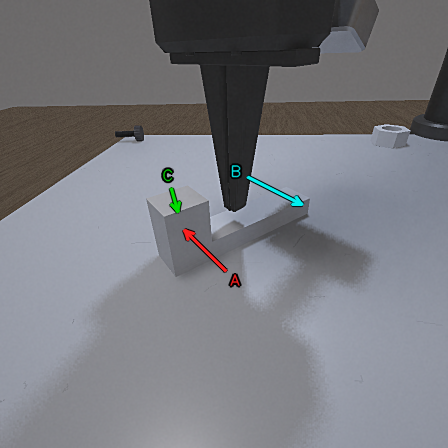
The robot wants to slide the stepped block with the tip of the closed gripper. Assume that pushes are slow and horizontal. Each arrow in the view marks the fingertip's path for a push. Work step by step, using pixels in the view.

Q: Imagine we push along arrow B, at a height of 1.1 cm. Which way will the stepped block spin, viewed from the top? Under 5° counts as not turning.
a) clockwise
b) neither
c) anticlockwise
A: Center of mass: (223, 223)
Path: (248, 177) to (301, 204)
Looking along the push, its line passes 7.1 cm left of the center of mass.
Pushing on the left turns it clockwise.
Answer: a
